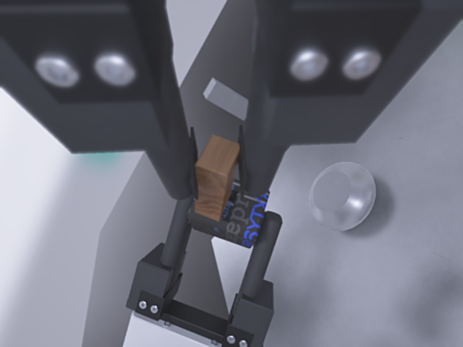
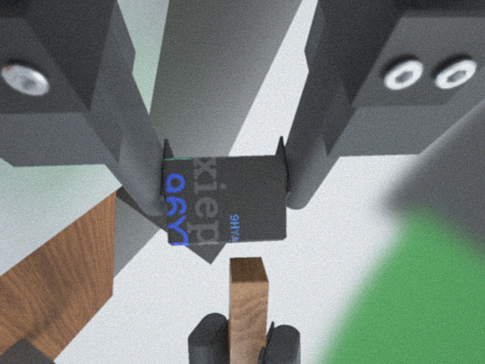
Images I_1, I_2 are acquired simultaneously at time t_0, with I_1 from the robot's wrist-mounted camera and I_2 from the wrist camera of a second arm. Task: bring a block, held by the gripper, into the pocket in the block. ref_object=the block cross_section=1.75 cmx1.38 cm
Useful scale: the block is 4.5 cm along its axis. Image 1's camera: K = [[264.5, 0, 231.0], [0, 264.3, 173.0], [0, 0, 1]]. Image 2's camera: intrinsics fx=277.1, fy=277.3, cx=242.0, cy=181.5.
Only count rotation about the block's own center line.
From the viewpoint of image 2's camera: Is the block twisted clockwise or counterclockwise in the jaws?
Counterclockwise
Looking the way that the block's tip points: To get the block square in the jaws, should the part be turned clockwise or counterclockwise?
Counterclockwise
